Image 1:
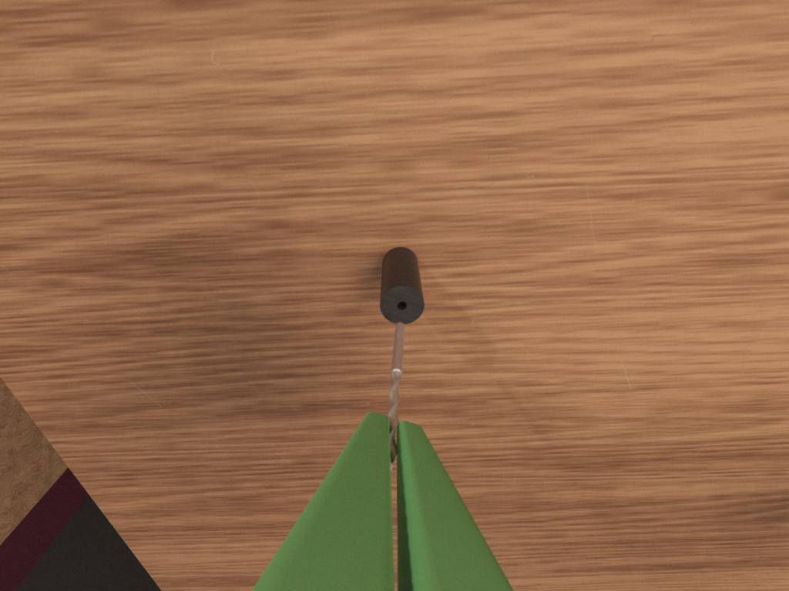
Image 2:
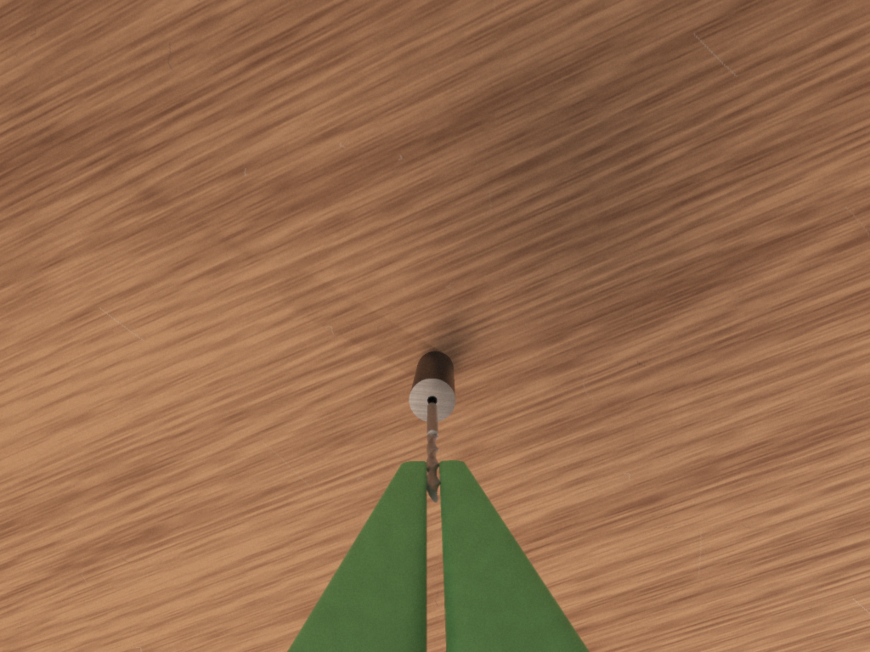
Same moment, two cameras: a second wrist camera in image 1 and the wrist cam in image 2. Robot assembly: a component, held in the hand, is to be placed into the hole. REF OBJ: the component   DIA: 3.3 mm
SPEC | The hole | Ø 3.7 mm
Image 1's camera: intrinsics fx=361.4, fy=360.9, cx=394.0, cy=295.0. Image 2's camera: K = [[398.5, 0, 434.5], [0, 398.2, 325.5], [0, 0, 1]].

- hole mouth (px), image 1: (402, 305)
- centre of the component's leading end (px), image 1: (399, 325)
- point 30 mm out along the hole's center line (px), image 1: (404, 354)
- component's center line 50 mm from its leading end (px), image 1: (391, 447)
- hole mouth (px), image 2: (432, 400)
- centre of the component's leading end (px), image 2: (432, 407)
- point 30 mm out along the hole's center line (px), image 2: (428, 438)
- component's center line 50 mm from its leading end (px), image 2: (433, 482)
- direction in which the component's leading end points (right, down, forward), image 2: [-0.01, -0.13, 0.99]
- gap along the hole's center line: 11.0 mm
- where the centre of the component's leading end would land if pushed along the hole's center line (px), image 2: (433, 395)
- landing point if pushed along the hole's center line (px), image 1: (399, 309)
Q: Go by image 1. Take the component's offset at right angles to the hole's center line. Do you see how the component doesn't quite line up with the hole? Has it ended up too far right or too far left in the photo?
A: It's ended up too far left.
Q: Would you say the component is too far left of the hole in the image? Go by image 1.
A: Yes
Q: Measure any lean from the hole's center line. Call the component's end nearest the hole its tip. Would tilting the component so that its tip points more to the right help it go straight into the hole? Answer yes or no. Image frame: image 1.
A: no
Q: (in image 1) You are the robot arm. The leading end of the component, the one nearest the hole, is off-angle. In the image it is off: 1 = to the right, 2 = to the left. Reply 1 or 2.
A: 1
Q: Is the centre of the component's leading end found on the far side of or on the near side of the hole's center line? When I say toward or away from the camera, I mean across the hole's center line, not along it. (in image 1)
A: far side
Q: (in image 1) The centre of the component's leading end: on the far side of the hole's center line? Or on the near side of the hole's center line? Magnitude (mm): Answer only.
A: far side, 1.7 mm
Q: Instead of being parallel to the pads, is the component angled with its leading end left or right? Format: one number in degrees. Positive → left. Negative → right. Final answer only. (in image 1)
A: 0
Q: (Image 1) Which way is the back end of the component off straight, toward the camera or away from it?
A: Away from the camera, by 2°.
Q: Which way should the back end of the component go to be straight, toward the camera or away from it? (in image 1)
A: Toward the camera, by 2°.
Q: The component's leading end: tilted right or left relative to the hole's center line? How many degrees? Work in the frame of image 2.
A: left, 2°
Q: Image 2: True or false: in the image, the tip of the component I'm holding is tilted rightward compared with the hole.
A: False
